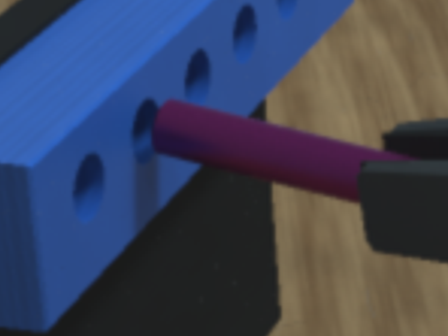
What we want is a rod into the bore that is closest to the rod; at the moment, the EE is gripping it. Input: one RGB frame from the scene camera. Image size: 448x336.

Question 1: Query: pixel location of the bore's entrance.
(146, 131)
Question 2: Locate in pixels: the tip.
(162, 125)
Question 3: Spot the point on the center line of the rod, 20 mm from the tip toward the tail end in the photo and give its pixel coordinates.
(257, 149)
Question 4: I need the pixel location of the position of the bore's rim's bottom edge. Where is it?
(142, 164)
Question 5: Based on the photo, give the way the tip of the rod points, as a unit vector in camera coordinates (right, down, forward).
[-0.95, -0.21, 0.21]
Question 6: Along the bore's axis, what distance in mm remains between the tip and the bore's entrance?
4 mm
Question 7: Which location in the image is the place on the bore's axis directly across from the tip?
(163, 133)
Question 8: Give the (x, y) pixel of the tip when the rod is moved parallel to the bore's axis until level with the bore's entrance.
(145, 124)
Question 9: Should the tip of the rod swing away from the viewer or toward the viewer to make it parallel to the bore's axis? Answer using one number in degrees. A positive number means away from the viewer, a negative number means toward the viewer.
2
